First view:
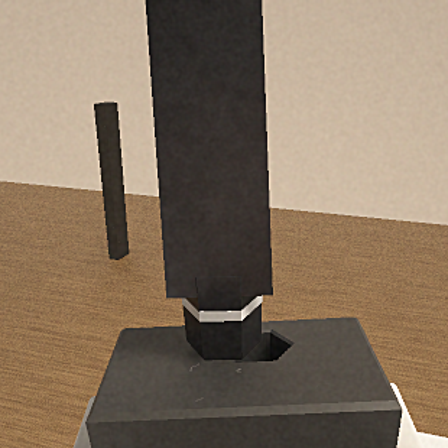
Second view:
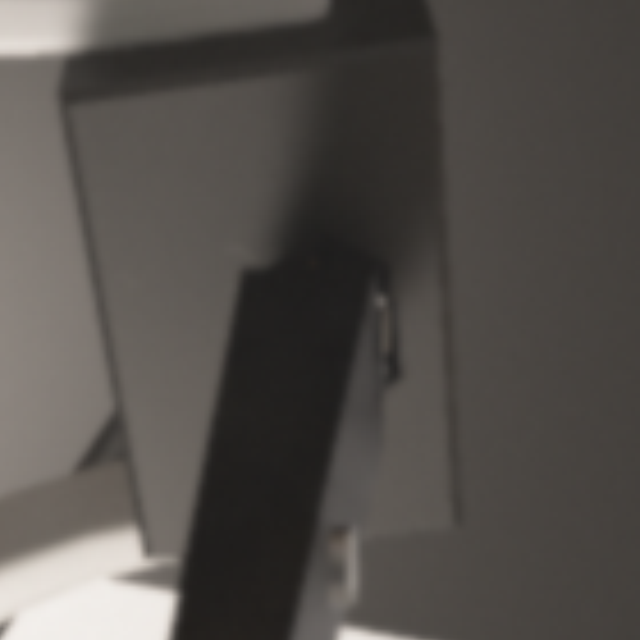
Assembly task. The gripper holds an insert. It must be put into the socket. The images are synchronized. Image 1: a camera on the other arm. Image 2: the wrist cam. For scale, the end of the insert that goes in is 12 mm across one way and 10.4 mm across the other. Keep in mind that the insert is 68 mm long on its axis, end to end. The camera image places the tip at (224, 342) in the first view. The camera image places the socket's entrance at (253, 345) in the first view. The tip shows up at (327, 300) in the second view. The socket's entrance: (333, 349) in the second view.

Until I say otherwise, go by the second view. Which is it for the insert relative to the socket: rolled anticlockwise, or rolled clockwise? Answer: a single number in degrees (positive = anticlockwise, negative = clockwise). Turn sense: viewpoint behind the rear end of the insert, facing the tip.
-2

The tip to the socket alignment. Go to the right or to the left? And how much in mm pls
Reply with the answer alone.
Right, 0.1 mm

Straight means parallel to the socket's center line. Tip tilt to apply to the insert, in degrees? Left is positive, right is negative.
+7°

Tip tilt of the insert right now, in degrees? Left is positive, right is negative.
-7°

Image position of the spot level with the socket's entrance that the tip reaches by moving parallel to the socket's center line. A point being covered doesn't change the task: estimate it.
(327, 296)

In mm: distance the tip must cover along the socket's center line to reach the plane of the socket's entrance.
0.8 mm

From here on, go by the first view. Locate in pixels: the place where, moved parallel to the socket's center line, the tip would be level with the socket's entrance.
(224, 346)

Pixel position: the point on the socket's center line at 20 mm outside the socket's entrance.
(250, 214)

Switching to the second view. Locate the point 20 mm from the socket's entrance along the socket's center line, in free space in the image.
(343, 462)

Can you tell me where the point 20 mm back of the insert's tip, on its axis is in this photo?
(302, 416)

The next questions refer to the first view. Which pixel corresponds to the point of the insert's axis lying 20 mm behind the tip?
(217, 216)

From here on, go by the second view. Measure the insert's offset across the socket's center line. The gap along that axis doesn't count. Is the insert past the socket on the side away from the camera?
No

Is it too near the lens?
Yes
